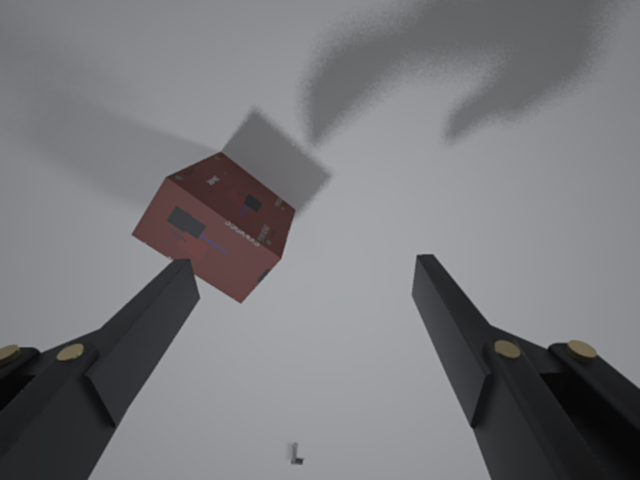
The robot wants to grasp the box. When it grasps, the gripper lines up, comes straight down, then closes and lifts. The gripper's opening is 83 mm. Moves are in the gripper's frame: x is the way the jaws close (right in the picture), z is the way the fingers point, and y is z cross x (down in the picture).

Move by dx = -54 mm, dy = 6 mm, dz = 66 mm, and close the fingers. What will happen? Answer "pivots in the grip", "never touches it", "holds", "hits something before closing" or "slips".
holds
